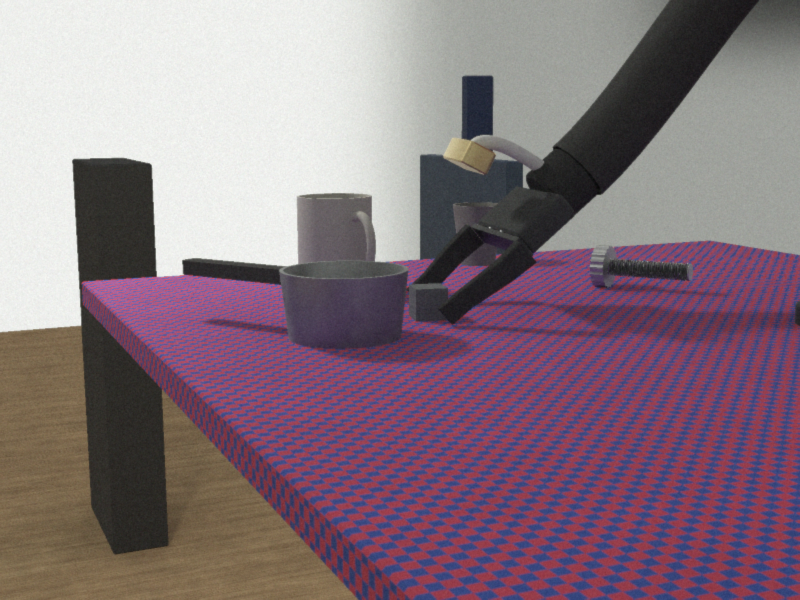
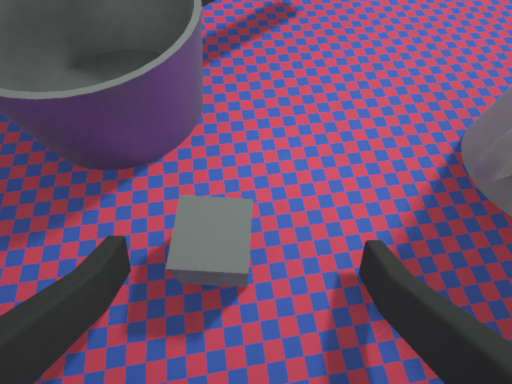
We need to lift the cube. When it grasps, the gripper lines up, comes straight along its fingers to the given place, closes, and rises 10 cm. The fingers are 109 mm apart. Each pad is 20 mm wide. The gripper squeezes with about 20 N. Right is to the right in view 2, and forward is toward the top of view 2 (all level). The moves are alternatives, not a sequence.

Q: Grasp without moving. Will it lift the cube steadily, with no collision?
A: Yes

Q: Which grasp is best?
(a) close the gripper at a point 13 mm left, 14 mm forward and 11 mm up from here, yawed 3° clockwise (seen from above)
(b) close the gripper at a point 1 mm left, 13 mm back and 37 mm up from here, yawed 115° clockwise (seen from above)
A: (a)

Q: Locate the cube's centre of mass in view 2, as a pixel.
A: (215, 243)
